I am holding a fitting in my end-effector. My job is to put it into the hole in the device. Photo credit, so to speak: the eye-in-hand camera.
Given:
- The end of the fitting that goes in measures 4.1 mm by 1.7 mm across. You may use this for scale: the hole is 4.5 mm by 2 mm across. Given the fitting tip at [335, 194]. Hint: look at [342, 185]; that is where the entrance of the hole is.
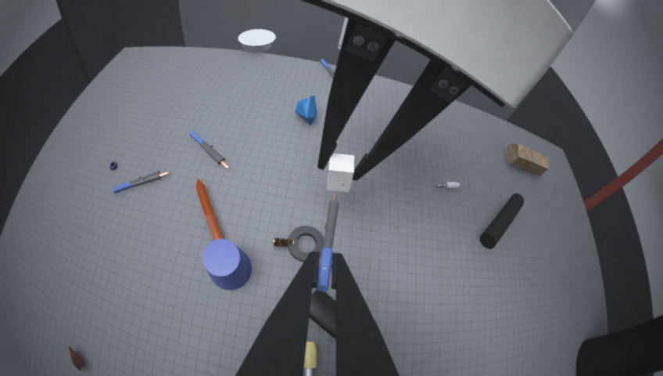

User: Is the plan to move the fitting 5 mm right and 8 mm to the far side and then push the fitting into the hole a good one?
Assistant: No. Tilt the fitting's back end 2 degrees right and 14 degrees to the far side, pivoting on its leading end. Roll it 3 degrees clockwise, as seen from its back end. Then make that move, and push it straight in.
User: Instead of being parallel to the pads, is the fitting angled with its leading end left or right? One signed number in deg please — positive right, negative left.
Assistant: 4
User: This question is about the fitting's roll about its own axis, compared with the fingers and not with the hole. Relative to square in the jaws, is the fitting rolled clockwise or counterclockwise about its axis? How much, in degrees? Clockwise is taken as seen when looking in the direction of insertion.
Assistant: Unclear from this view: probably between 40 degrees clockwise and 29 degrees counterclockwise. A closer look or another angle would help.
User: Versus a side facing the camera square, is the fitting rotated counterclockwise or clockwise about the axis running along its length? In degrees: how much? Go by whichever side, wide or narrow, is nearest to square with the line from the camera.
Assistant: Hard to tell from this view: probably between 45 degrees clockwise and 24 degrees counterclockwise. I'd look again from closer, or from another side.
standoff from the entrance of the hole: 14 mm
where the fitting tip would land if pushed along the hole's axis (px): [336, 178]
